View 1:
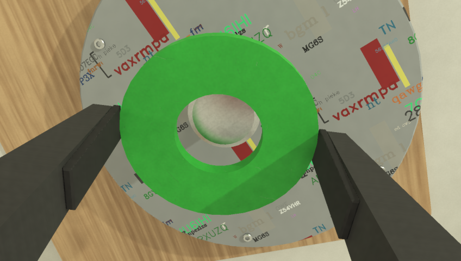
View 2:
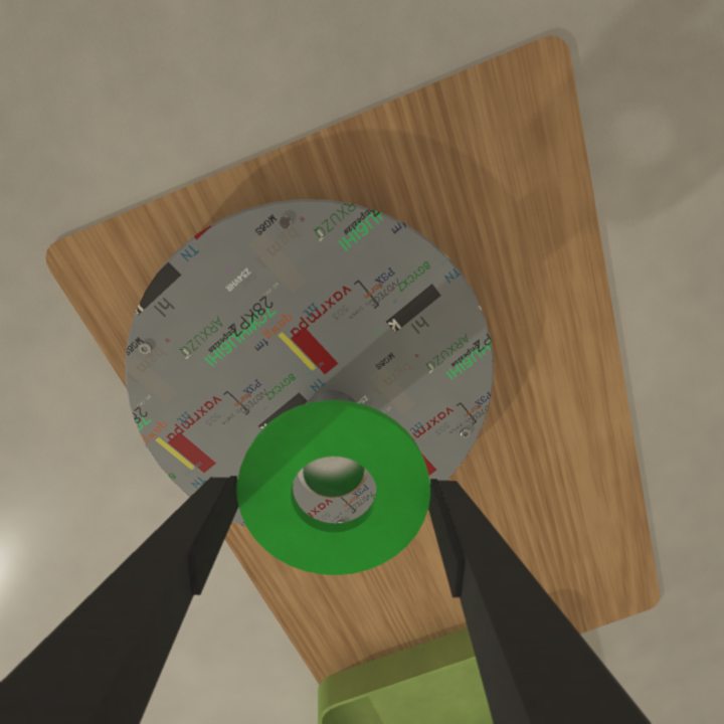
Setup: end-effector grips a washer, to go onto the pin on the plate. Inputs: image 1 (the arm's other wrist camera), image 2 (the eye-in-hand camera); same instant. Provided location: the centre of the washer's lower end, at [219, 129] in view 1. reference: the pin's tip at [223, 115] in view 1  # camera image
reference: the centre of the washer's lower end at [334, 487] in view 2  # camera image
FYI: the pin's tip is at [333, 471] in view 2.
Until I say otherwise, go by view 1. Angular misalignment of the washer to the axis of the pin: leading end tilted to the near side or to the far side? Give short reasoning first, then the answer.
If it were straight, the washer would be seen about 22° from end-on
It's seen about 26° from end-on
Its tail end leans 26 - 22 = 4° to the far side, so its leading end points to the near side
Answer: Near side

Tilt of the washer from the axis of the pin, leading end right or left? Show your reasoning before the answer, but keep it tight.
Leading end at [219, 129]
10 mm back along its center line: [217, 143]
If it were straight, that would be at [215, 141]
The difference has a component of 3.0 px right
At about 3.4 px/mm, that's 3.0 / 3.4 = 0.9 mm
Its tail end leans asin(0.9 / 10) = 5° that way, so its leading end points left
Answer: Left

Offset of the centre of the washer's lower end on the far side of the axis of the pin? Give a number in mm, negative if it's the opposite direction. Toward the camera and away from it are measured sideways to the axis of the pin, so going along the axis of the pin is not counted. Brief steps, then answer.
View 1: leading end at [219, 129], pin at [223, 115]
View 2: leading end at [334, 487], pin at [333, 471]
Let g be the gap along the axis, d the offset away from view 1's camera, and s the offset to the right in view 1
s ≈ 0.2 mm
In view 1 it looks 4.4 mm out along the axis: 0.34 g + 0.94 d = 4.4
In view 2 it looks 4.9 mm out along the axis: 0.57 g - 0.8 d - 0.2 s = 4.9
Solving: g = 10.1 mm, d = 1.0 mm
Answer: +1.0

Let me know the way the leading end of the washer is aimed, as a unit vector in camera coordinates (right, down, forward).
[0.02, -0.44, 0.90]

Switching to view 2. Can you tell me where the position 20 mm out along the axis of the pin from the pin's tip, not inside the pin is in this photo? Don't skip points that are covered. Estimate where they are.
[335, 509]

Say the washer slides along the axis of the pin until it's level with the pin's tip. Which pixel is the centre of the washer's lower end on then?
[333, 469]

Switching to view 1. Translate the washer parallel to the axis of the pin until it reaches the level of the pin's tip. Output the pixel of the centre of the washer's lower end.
[222, 118]

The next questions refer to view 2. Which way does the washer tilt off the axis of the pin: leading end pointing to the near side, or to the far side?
Far side

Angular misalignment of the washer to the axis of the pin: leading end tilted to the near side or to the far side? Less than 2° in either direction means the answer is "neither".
Far side
